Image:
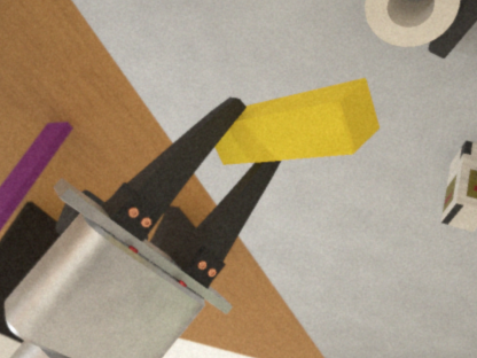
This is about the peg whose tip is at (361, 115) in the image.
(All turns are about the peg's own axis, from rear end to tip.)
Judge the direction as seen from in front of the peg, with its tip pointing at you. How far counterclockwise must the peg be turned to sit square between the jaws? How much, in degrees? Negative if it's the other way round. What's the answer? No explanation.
21
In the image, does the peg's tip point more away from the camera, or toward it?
toward
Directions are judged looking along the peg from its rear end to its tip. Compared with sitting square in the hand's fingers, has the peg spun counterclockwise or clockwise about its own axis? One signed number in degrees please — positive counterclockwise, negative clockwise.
21
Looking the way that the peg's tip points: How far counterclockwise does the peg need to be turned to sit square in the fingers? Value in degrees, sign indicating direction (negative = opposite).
-21
